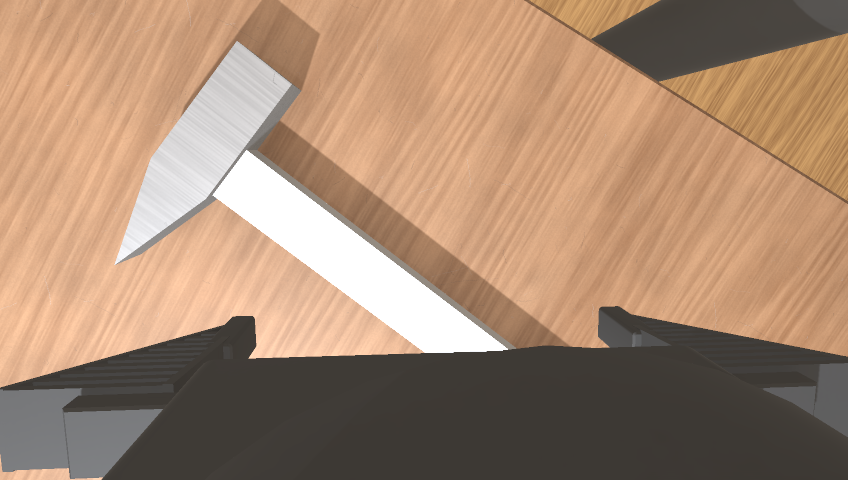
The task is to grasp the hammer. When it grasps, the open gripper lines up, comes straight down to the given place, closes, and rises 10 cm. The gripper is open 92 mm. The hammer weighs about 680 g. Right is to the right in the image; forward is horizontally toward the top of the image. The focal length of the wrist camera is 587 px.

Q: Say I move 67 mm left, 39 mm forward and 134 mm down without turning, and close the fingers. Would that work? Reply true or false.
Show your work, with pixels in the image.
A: Open fingertips: (173, 169) and (368, 166)
Their height above the table: 12 mm
Way in: a finger hits the hammer at (157, 179).
Answer: false
